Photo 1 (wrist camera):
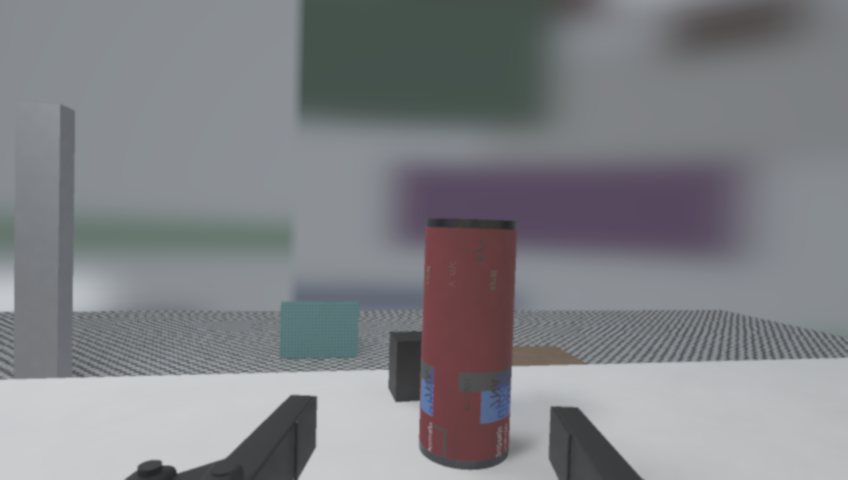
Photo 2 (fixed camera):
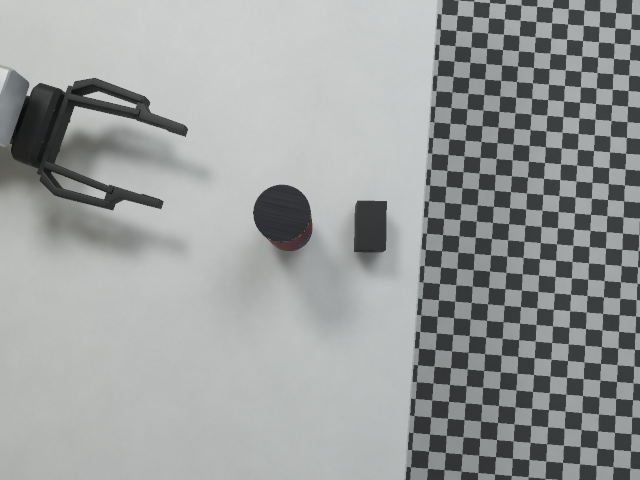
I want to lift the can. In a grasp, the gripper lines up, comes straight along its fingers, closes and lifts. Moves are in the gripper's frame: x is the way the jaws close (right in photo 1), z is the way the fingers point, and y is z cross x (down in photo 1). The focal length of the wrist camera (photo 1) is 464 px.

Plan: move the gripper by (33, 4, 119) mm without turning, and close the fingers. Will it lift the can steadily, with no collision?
No
